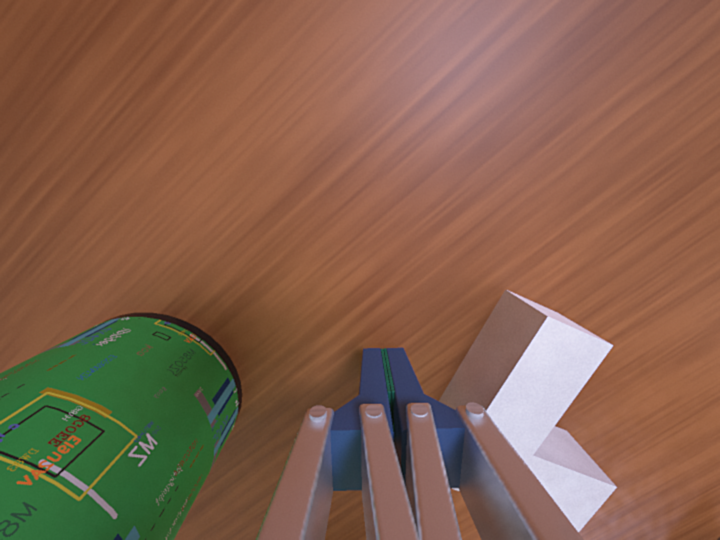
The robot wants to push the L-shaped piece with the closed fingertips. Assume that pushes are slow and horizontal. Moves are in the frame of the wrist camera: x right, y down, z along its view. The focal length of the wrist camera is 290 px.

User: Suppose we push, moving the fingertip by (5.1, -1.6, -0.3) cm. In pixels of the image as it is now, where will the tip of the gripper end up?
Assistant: (512, 334)

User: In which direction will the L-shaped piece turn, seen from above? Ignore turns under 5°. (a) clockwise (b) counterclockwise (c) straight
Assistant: a

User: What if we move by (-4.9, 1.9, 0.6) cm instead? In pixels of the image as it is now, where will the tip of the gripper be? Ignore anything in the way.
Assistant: (267, 409)

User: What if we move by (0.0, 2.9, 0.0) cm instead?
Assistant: (383, 442)
